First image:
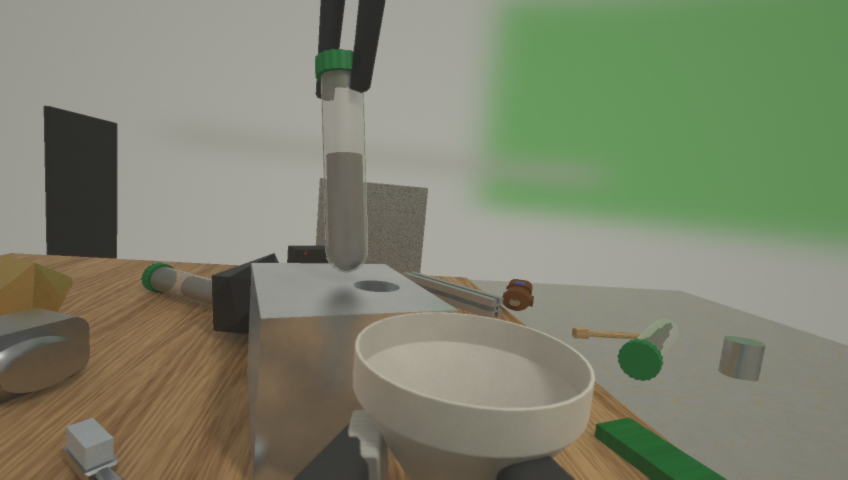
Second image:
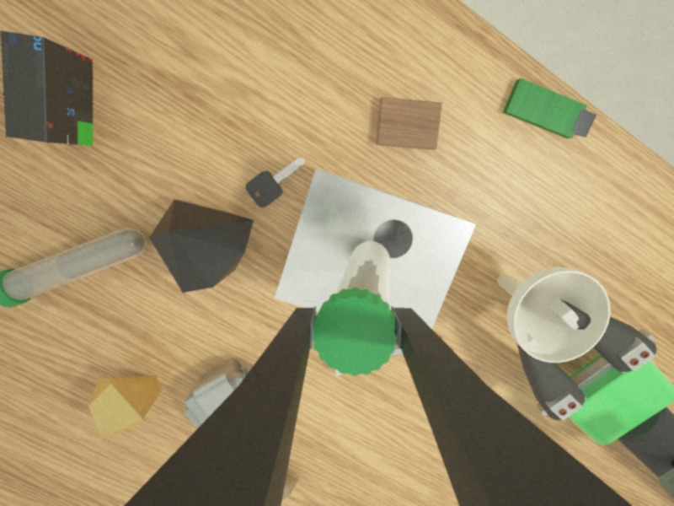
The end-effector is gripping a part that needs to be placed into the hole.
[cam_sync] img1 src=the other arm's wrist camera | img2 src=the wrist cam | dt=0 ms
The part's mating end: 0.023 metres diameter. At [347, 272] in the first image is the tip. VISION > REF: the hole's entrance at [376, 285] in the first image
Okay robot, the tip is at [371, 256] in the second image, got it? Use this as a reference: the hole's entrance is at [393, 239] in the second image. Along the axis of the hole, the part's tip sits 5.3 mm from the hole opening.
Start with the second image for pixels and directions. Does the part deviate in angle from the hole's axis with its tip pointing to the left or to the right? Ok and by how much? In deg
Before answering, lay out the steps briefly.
Tip at [371, 256]
50 mm back along its center line: [366, 279]
If it were straight, that would be at [382, 279]
The difference has a component of 16.6 px to the left
At about 2.01 px/mm, that's 16.6 / 2.01 = 8.3 mm
Its tail end leans asin(8.3 / 50) = 10° that way, so its tip points to the right
Answer: 10 degrees right

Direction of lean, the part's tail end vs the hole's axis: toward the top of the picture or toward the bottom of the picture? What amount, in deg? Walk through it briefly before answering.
Tip at [371, 256]
50 mm back along its center line: [366, 279]
If it were straight, that would be at [382, 279]
The difference has a component of 0.7 px toward the bottom of the picture
At about 1.93 px/mm, that's 0.7 / 1.93 = 0.4 mm
Its tail end leans asin(0.4 / 50) = 0° that way
Answer: 0 degrees

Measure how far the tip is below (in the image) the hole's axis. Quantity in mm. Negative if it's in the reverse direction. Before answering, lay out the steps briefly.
Tip at [371, 256], hole at [393, 239]
Gap along the axis ≈ 5.3 mm
Pushed straight in, it lands at [370, 254]
Its miss has a component of 14.8 px toward the bottom of the picture
Scale that way ≈ 1.55 px/mm
Offset = 14.8 / 1.55 = 9.5 mm
Answer: 9.5
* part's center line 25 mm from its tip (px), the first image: [346, 226]
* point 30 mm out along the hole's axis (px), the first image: [381, 231]
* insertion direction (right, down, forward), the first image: [-0.09, 0.99, 0.12]
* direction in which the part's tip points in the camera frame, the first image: [0.03, 1.00, 0.01]
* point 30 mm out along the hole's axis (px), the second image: [402, 249]
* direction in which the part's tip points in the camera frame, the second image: [0.13, -0.23, 0.96]
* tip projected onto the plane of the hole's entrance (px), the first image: [346, 281]

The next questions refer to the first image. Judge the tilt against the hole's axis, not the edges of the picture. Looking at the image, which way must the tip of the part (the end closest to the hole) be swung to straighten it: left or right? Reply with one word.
left

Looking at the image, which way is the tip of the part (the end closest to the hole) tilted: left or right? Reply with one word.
right

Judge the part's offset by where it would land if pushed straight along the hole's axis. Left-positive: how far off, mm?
16.2 mm

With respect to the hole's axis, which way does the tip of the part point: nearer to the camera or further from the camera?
nearer
